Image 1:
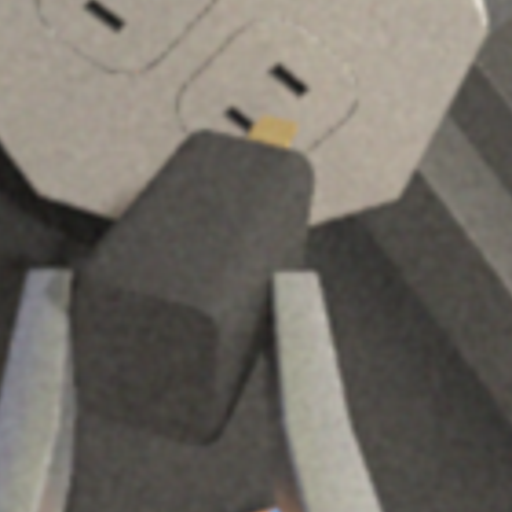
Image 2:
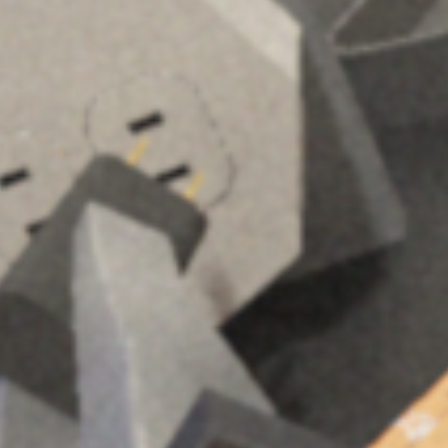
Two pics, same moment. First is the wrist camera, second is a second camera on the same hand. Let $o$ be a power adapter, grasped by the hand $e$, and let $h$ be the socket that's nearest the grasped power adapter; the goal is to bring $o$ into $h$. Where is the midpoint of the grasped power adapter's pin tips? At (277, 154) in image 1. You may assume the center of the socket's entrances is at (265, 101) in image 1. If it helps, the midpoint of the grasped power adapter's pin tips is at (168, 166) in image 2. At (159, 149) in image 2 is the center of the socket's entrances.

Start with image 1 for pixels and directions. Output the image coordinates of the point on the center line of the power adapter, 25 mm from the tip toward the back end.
(232, 225)
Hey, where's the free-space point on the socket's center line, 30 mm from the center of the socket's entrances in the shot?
(245, 201)
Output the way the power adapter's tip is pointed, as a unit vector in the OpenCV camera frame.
[0.34, -0.56, 0.75]
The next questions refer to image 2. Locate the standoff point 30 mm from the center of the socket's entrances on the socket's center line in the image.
(138, 214)
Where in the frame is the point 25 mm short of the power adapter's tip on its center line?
(124, 235)
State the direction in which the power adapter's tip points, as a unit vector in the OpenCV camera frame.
[0.37, -0.52, 0.77]
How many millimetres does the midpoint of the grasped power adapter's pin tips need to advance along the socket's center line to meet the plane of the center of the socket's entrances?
13.3 mm
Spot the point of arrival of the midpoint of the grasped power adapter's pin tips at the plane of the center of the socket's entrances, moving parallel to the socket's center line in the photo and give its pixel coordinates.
(175, 140)
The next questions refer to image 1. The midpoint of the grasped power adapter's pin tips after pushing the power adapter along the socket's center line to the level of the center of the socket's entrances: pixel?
(284, 113)
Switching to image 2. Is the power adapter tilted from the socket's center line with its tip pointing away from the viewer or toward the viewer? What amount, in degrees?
9° toward
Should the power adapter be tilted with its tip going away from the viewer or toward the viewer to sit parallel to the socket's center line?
away
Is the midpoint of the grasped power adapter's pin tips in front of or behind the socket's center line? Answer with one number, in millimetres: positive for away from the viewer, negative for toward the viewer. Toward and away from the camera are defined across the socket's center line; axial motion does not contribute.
-3.1
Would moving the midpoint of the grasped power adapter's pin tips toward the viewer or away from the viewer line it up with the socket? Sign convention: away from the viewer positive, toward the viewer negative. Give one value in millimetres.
3.1
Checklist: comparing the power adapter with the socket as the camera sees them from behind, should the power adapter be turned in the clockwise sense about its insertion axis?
Yes
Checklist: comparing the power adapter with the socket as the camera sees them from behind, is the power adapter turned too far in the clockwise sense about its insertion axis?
No
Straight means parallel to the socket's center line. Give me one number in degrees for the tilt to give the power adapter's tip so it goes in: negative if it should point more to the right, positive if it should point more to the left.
+9°
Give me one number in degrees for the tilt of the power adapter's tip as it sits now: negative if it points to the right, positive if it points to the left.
-9°
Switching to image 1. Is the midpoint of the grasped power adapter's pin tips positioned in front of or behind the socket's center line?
behind
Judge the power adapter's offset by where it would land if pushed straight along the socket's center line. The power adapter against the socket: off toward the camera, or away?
away
